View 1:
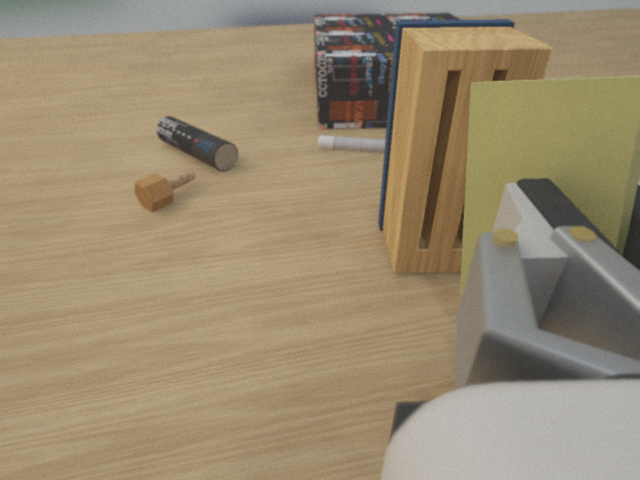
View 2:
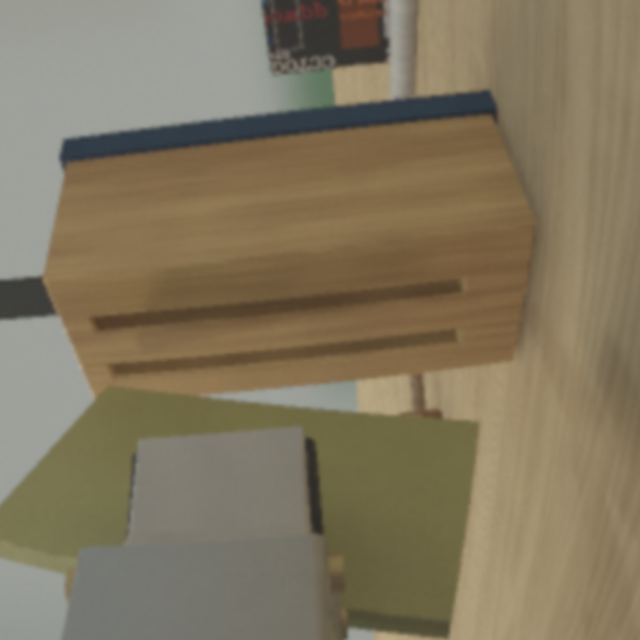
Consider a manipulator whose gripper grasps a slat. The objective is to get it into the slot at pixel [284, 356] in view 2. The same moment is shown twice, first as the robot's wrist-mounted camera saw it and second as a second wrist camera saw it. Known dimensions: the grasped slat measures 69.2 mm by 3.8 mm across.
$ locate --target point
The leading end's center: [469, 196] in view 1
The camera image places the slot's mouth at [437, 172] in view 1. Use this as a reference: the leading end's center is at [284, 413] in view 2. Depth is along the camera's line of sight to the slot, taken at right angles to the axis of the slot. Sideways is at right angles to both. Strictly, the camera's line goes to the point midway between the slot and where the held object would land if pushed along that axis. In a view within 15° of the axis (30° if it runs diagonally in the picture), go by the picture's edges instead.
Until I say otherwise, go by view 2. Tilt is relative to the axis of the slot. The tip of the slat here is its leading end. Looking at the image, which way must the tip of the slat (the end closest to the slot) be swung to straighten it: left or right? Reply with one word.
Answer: left

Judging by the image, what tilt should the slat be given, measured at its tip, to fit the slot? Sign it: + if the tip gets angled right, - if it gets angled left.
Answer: -17°
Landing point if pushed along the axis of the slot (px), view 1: [453, 171]
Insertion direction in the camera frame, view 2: [0.00, -0.66, 0.75]
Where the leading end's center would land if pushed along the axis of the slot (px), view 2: [279, 338]
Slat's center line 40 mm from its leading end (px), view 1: [589, 231]

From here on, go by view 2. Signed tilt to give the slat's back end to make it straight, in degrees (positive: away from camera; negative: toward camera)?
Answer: +24°

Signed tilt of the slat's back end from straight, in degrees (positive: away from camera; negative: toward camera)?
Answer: -24°
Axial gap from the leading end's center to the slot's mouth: 17.5 mm
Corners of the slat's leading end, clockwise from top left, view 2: [108, 384], [480, 420], [478, 438], [110, 401]

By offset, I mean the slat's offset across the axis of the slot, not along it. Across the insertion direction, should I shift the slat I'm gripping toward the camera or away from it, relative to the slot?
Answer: I should shift it away from the camera.
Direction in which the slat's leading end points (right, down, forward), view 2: [0.33, -0.31, 0.89]
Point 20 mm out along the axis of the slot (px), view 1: [452, 202]
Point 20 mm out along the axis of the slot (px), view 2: [290, 441]
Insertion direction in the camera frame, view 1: [-0.02, -0.60, 0.80]
